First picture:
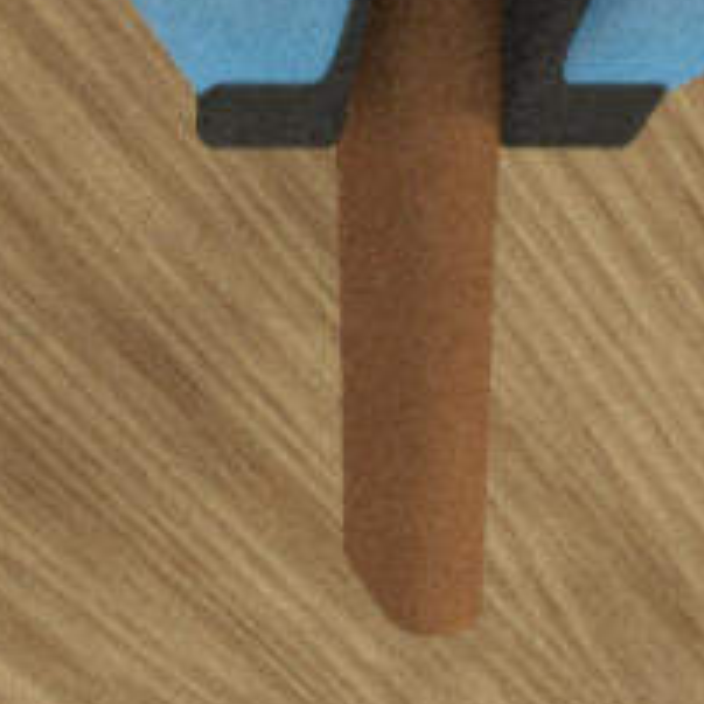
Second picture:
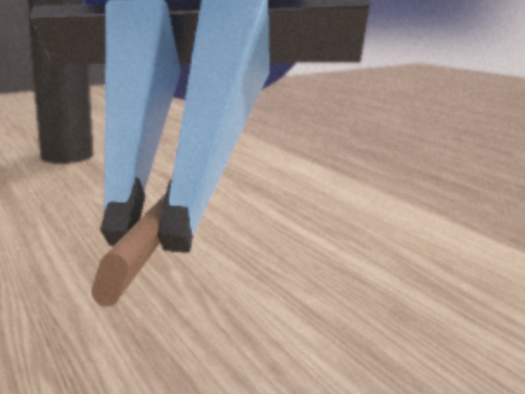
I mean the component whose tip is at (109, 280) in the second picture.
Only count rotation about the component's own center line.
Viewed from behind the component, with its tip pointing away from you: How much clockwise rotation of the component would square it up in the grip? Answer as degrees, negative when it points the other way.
18
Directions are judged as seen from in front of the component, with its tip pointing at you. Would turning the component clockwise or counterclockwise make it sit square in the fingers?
Counterclockwise
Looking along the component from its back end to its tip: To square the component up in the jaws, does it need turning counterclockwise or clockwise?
Clockwise
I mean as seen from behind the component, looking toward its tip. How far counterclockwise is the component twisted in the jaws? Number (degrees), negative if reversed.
18
